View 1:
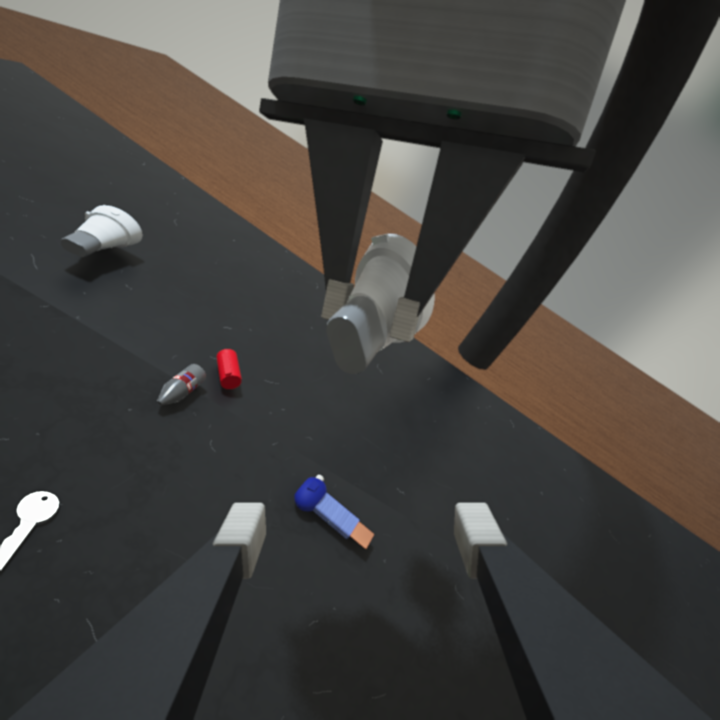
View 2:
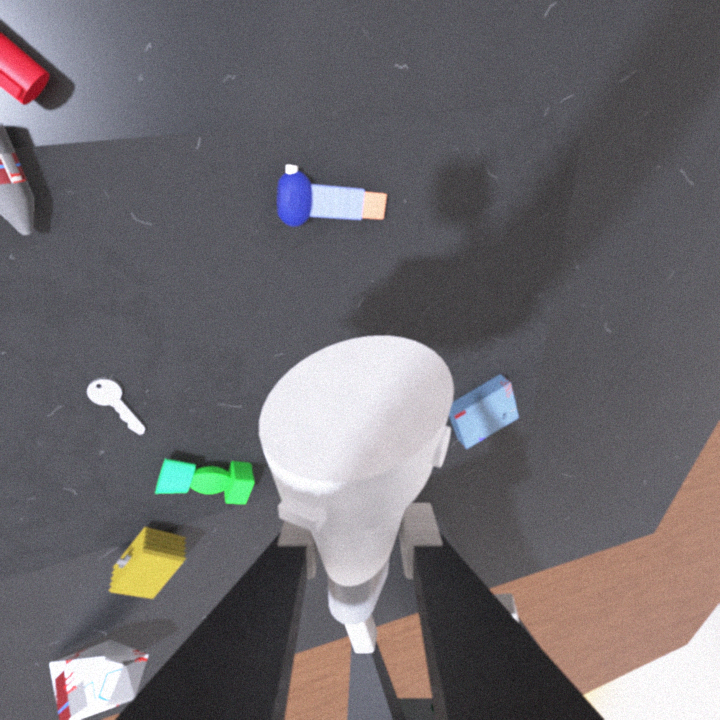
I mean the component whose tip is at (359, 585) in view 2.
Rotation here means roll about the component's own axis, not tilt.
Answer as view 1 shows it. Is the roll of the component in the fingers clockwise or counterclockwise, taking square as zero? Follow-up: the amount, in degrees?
Counterclockwise, 24 degrees
